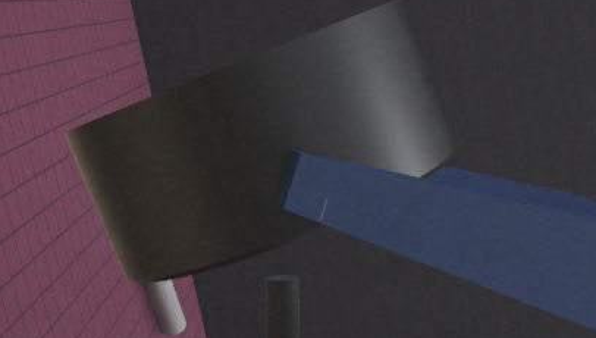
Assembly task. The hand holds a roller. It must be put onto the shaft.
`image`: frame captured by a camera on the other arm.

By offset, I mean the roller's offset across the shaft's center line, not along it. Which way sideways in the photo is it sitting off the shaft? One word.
right
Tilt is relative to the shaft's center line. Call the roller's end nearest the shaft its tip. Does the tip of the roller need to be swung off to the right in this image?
No.
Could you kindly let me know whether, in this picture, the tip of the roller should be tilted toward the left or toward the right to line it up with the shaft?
The tip should be tilted toward the left.
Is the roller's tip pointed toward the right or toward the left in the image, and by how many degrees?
Toward the right, 20.4°
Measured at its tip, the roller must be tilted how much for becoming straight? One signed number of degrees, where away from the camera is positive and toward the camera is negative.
-1.7°
